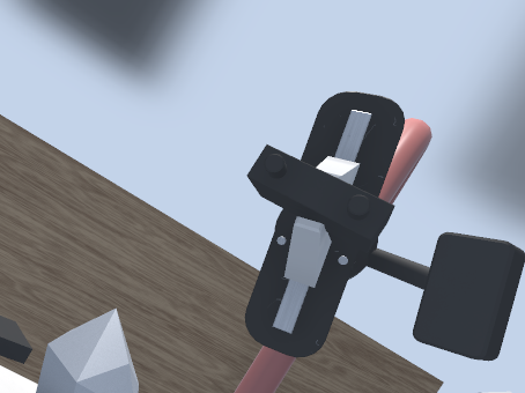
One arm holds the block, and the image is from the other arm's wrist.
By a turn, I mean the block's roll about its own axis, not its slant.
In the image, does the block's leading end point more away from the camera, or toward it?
toward
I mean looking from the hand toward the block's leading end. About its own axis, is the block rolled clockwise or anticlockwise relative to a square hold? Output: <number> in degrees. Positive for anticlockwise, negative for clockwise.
12
